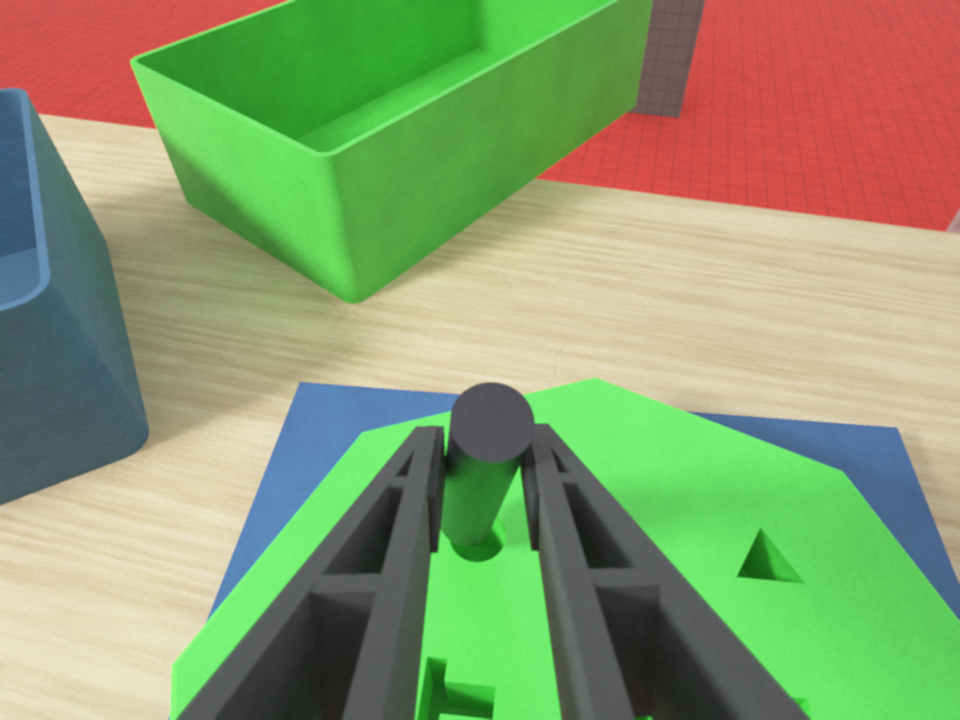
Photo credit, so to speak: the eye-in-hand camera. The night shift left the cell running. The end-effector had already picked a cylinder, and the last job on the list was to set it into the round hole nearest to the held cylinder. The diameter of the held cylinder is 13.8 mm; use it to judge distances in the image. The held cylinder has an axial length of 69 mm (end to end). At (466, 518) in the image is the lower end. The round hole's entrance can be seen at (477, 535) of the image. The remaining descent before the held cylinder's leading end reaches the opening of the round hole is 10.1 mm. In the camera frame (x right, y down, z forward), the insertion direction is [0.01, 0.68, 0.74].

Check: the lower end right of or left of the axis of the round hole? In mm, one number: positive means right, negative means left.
-2.8
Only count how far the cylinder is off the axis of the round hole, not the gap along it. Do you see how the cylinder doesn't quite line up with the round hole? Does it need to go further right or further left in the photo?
It needs to go further right.
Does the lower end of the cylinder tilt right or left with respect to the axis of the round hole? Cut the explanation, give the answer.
left
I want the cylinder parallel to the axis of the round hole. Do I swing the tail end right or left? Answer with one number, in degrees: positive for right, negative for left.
-5
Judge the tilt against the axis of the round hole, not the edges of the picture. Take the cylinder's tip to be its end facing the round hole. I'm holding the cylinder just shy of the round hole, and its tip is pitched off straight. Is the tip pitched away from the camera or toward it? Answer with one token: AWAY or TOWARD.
AWAY
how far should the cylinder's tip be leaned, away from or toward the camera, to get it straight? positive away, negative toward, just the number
-16°
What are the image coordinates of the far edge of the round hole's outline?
(476, 509)
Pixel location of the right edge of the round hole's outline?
(506, 533)
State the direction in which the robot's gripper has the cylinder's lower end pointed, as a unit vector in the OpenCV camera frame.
[-0.09, 0.44, 0.89]
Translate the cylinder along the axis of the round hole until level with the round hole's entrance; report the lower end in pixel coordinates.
(467, 537)
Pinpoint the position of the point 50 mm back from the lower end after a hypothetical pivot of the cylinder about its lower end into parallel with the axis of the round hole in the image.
(458, 392)
